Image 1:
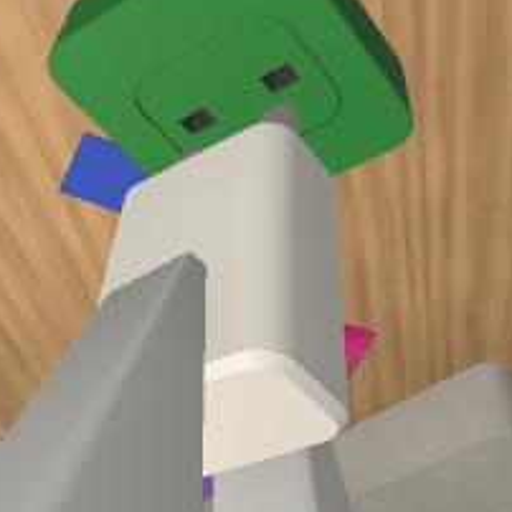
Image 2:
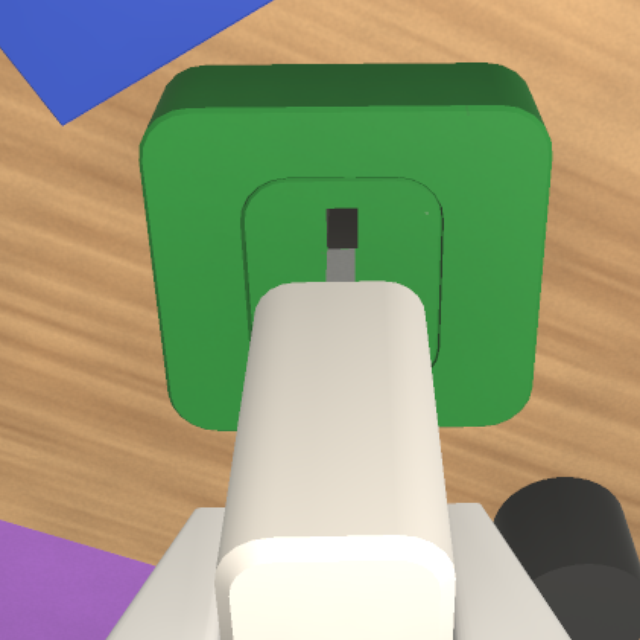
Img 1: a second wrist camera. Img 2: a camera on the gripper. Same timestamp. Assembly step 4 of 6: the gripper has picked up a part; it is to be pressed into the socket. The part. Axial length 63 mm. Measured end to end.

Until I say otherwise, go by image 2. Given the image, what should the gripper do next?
It's lined up and straight, so push it straight in.

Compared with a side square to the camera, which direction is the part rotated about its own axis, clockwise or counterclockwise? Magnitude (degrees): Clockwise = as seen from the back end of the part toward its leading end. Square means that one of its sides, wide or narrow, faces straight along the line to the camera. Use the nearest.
counterclockwise, 1.7°

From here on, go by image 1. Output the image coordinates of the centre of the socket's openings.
x=237, y=100

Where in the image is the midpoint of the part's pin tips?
x=234, y=135

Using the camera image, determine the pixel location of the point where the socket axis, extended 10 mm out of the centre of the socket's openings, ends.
x=234, y=130

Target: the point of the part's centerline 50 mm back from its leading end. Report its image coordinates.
x=212, y=348

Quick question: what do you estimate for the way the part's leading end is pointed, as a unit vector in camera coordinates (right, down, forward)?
[0.06, -0.60, 0.79]

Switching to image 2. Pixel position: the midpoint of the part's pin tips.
x=342, y=327

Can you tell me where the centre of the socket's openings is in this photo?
x=343, y=288

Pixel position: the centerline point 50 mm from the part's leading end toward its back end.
x=339, y=582

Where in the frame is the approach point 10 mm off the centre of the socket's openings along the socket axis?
x=343, y=322

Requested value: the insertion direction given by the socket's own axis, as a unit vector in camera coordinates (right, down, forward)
[-0.03, -0.48, 0.88]

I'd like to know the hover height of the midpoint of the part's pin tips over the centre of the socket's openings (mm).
11.5 mm

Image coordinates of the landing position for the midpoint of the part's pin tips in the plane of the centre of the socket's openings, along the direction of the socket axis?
x=343, y=288

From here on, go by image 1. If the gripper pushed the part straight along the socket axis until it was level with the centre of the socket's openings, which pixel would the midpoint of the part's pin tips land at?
x=237, y=100

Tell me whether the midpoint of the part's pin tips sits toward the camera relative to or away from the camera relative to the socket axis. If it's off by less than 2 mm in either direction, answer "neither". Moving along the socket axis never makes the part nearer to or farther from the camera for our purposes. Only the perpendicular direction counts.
neither
